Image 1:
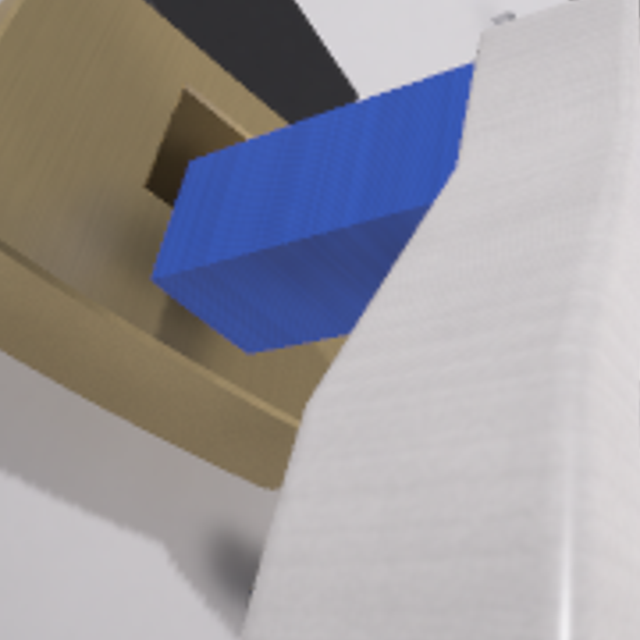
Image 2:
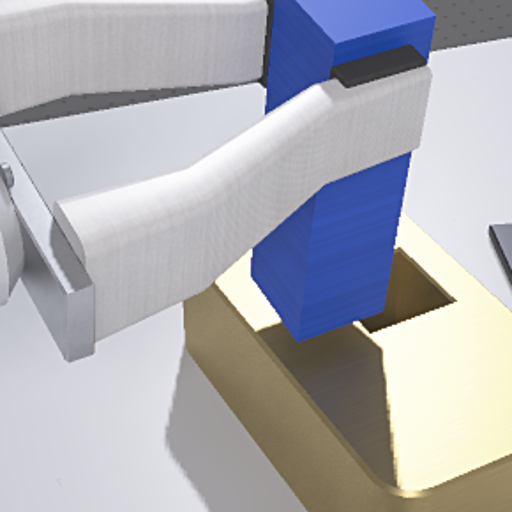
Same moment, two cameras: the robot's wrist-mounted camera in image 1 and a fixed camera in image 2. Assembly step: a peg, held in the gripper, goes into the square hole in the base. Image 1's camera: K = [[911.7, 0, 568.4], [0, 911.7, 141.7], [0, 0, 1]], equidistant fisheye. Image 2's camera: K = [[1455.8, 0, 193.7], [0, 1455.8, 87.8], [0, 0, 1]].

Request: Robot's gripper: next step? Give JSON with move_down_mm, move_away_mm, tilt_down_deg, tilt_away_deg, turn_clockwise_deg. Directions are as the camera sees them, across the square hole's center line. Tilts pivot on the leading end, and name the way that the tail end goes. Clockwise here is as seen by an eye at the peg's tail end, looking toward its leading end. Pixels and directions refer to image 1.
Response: {"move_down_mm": -14.6, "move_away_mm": 17.5, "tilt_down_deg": -7, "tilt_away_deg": -5, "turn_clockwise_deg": 0}
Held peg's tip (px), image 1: x=217, y=258
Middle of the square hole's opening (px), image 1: x=216, y=171
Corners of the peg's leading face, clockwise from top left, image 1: x=190, y=160, x=275, y=239, x=247, y=354, x=150, y=280
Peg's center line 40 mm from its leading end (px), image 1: x=403, y=207
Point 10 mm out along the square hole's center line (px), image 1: x=248, y=154
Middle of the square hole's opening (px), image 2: x=385, y=288
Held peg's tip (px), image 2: x=315, y=293
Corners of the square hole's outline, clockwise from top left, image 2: x=319, y=276, x=399, y=248, x=453, y=300, x=371, y=331
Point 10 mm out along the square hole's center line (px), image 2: x=387, y=258
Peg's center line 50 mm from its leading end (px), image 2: x=335, y=148
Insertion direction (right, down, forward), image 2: [0.03, 0.86, 0.51]
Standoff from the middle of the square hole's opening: 8.1 mm
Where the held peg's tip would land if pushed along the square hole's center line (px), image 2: x=315, y=317
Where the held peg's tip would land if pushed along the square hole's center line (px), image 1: x=191, y=270
